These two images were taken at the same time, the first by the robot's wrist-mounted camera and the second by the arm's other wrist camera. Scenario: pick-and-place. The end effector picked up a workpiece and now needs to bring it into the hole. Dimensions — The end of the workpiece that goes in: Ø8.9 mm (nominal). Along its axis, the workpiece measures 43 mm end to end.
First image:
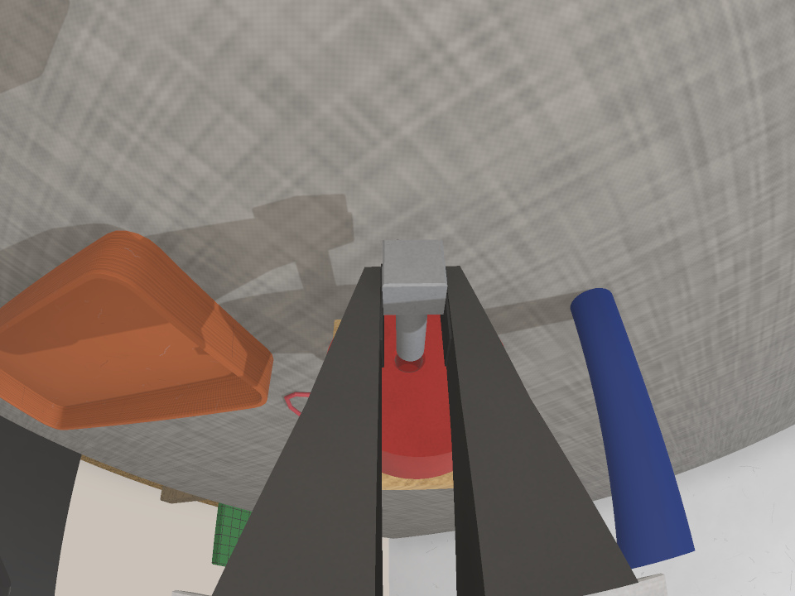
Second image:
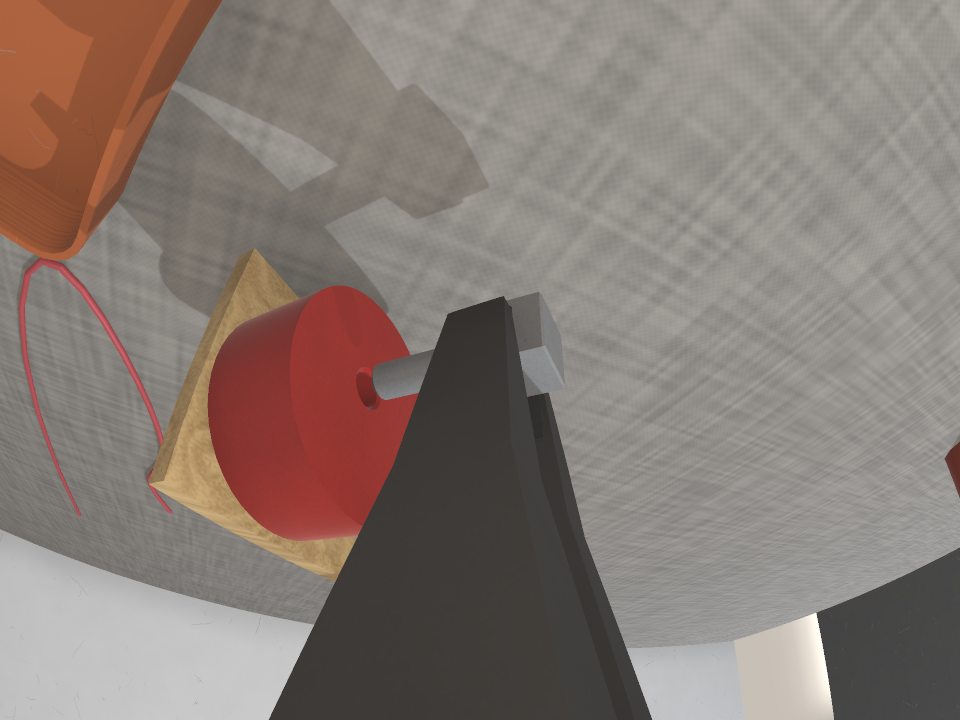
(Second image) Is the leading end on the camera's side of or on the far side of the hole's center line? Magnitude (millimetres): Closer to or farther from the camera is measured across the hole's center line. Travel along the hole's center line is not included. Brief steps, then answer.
The second image: leading end at (379, 382), hole at (368, 388)
The first image: leading end at (410, 350), hole at (408, 358)
Let g be the gap along the axis, d the offset away from the second image's camera, and s the offset downward in the second image
s ≈ -0.7 mm
In the second image it looks 2.8 mm out along the axis: 0.86 g + 0.5 d = 2.8
In the first image it looks 0.3 mm across the axis (right is positive): 0.7 d + 0.71 s = 0.3
Solving: g = 2.6 mm, d = 1.1 mm
=> 1.1 mm to the far side
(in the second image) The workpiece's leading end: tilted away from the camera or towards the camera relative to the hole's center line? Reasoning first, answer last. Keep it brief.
Leading end at (379, 382)
30 mm back along its center line: (495, 354)
If it were straight, that would be at (495, 350)
The difference has a component of 1.0 px towards the camera
At about 1.24 px/mm, that's 1.0 / 1.24 = 0.8 mm
Its back end leans asin(0.8 / 30) = 2° that way, so its leading end points away from the camera
=> away
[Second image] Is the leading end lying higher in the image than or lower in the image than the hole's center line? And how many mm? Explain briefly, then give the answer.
Leading end at (379, 382), hole at (368, 388)
Gap along the axis ≈ 2.5 mm
Pushed straight in, it lands at (370, 385)
Its miss has a component of 2.8 px up in the image
Scale that way ≈ 4.16 px/mm
Offset = 2.8 / 4.16 = 0.7 mm
=> 0.7 mm higher
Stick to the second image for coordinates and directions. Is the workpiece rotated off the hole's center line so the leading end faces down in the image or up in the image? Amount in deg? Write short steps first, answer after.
Leading end at (379, 382)
30 mm back along its center line: (495, 354)
If it were straight, that would be at (495, 350)
The difference has a component of 3.8 px down in the image
At about 4.58 px/mm, that's 3.8 / 4.58 = 0.8 mm
Its back end leans asin(0.8 / 30) = 2° that way, so its leading end points up in the image
=> 2° up
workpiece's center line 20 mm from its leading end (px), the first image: (411, 315)
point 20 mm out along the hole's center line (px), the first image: (410, 322)
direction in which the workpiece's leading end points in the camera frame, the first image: [0.00, 0.60, 0.80]
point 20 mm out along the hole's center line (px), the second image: (443, 367)
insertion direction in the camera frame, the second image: [-0.92, 0.25, 0.30]
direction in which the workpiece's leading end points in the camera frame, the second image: [-0.92, 0.22, 0.33]
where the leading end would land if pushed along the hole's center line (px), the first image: (409, 354)
